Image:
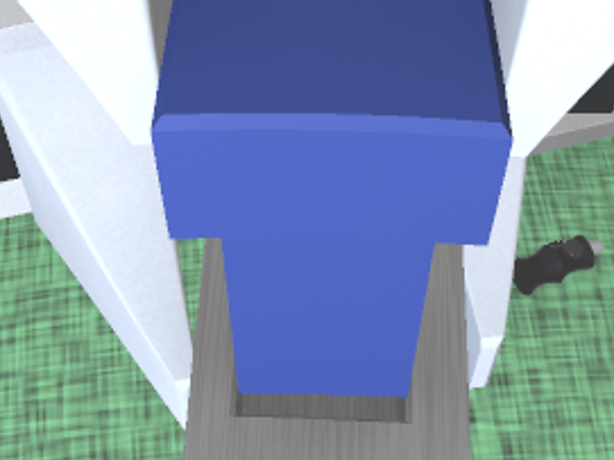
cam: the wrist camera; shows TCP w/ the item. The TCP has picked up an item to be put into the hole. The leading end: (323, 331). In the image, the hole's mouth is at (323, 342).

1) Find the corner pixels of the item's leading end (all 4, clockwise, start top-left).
(255, 275), (393, 278), (397, 393), (249, 390)

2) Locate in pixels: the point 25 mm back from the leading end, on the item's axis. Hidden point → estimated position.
(327, 206)

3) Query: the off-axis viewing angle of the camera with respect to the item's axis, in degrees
35°

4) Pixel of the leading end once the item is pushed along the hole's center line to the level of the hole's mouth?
(323, 340)

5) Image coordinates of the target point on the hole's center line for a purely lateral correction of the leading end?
(323, 334)

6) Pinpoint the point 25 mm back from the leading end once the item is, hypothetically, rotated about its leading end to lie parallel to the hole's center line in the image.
(329, 213)

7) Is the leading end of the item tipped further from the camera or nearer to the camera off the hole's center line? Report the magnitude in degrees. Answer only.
nearer, 2°

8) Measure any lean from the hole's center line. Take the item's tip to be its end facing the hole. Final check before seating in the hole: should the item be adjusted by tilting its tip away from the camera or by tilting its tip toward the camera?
It should be adjusted by tilting its tip 2° away from the camera.

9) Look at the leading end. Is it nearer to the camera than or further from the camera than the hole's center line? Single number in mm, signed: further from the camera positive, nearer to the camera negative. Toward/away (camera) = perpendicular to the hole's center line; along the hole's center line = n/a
0.4

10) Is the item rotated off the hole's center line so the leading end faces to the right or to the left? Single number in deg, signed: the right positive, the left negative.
1

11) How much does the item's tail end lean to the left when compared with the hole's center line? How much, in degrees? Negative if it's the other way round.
1

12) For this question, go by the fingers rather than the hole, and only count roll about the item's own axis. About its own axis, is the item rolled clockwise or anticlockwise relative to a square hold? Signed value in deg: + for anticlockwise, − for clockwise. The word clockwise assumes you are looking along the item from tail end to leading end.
0
